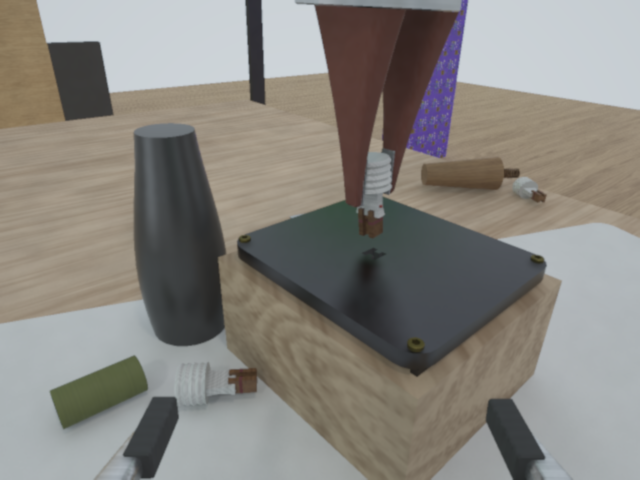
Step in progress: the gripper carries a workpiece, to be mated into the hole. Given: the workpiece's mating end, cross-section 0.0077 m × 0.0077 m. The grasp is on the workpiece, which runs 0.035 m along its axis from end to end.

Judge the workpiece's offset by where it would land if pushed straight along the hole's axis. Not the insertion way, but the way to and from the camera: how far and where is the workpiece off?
5.3 mm too far from the camera

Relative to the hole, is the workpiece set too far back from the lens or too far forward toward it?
Too far back from the lens, 5.3 mm.

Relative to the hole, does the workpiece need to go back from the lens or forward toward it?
Forward toward the lens, 5.3 mm.

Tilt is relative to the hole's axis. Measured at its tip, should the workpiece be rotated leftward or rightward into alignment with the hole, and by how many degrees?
Leftward, 6°

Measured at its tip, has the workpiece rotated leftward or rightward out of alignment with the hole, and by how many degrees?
Rightward, 6°

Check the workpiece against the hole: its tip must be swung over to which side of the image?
Left

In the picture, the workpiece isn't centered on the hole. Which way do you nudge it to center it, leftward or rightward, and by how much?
Rightward, 2.0 mm

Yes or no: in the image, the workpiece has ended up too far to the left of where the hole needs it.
Yes

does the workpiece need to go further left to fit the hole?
no
